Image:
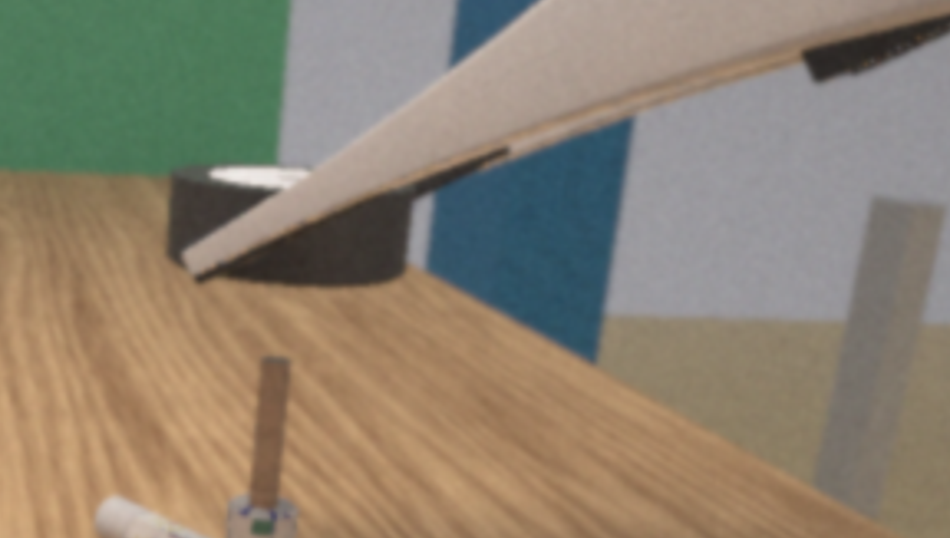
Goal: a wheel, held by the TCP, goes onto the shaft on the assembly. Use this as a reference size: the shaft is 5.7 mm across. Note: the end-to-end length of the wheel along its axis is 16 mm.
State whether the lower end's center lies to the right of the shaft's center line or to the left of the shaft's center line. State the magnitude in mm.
0.0 mm
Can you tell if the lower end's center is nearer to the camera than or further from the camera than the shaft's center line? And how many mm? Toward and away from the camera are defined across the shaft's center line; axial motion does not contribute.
Can't tell exactly from this view: probably between 2.0 mm nearer and 10.0 mm further. I'd look again from closer, or from another side.
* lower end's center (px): (284, 265)
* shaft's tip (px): (275, 359)
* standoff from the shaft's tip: 17.5 mm
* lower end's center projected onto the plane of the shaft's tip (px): (275, 359)
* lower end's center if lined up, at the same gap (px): (284, 265)
